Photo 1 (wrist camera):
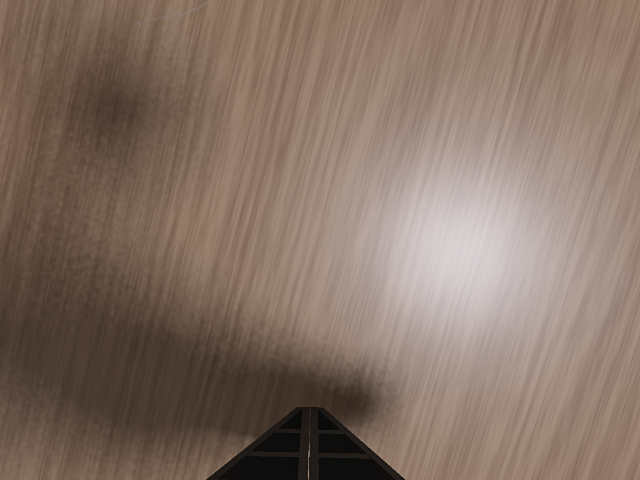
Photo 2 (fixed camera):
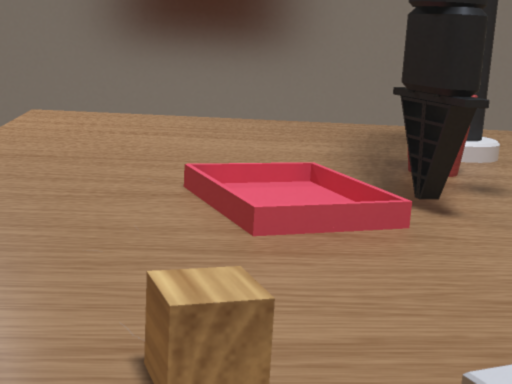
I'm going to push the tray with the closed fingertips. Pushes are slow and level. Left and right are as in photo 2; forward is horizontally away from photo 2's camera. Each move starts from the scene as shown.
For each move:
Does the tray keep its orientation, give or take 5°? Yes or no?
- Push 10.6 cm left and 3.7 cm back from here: No
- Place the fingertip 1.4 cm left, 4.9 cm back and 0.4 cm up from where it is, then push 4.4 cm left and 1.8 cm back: No
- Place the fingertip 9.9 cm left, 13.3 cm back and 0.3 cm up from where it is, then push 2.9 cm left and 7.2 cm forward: No
